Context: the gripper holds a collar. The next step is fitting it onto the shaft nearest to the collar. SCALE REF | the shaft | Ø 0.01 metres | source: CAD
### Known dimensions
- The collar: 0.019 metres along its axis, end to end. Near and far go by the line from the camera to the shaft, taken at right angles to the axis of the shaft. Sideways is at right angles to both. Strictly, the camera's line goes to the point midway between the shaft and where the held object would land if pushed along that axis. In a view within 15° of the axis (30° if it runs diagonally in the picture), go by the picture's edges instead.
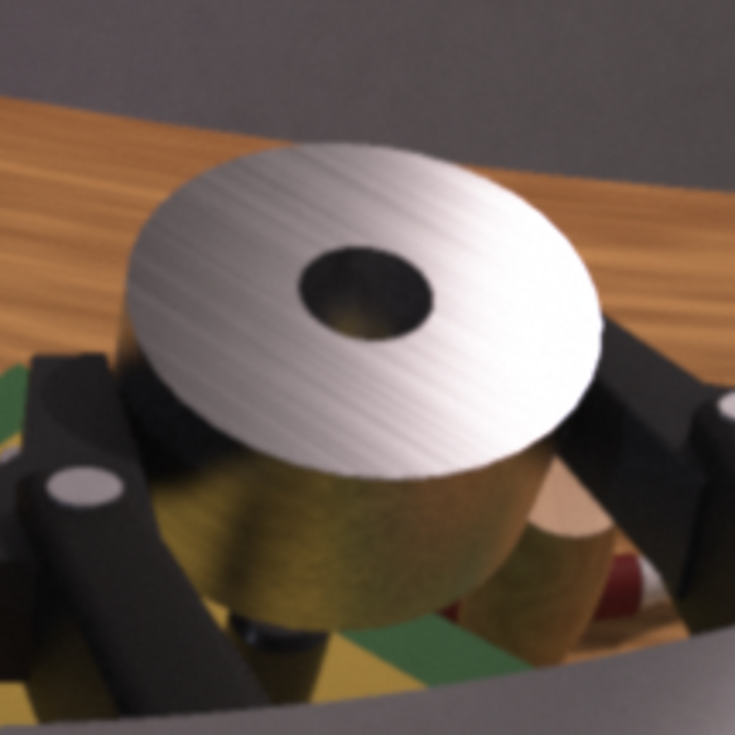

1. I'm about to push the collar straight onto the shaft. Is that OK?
No. Tilt the collar's rear end 3° left and 5° away from the camera, pivoting on its bottom. Then guide it straight on.
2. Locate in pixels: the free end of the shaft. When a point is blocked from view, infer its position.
(284, 605)
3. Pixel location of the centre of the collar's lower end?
(320, 455)
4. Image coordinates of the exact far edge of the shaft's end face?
(291, 576)
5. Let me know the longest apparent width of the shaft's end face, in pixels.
82 px
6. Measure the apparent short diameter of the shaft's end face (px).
60 px
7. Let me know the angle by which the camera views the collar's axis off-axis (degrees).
41°
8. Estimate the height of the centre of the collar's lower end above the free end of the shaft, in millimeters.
20.1 mm
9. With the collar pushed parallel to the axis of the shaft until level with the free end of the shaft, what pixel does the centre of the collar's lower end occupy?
(284, 605)
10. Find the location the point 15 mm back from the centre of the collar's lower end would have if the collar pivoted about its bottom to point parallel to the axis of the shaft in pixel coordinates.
(349, 319)
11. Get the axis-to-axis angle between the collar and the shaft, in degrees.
6°
